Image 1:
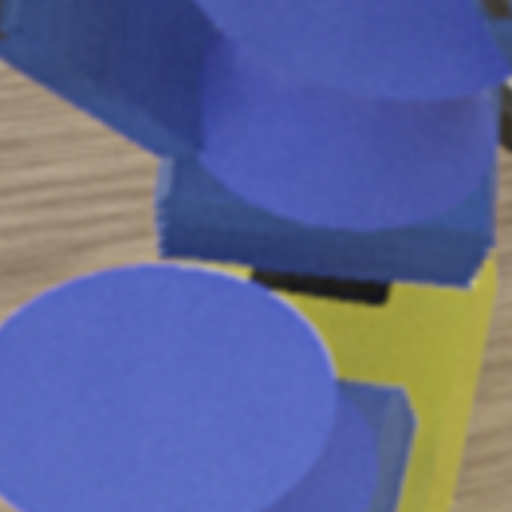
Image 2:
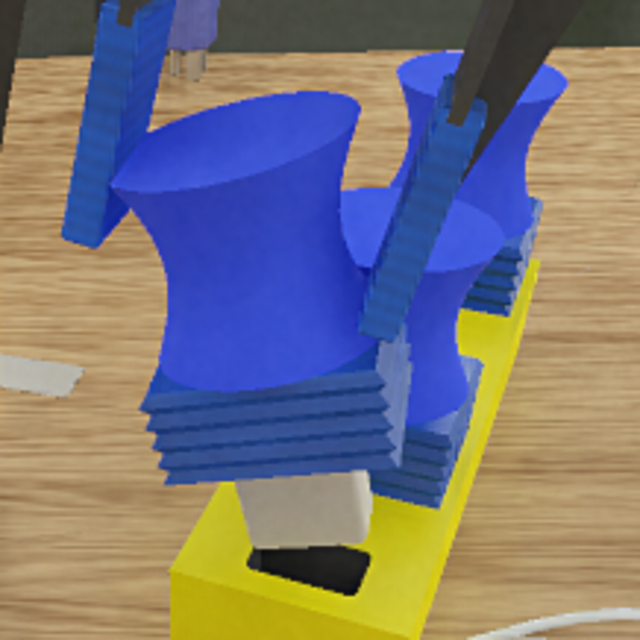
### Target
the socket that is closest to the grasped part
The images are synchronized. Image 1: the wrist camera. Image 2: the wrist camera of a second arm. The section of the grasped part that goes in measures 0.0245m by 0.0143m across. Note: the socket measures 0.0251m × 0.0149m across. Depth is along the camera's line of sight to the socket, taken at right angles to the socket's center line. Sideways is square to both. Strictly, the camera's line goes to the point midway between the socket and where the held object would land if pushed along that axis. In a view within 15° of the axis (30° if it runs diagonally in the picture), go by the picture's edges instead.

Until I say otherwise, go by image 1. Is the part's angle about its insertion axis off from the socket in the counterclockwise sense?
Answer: Yes.

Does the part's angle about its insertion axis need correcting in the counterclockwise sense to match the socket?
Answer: No.

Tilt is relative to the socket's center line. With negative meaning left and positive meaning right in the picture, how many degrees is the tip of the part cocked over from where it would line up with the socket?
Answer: -13.1°

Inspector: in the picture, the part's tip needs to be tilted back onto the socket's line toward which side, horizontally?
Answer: Right

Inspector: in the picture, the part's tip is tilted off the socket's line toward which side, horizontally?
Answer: Left
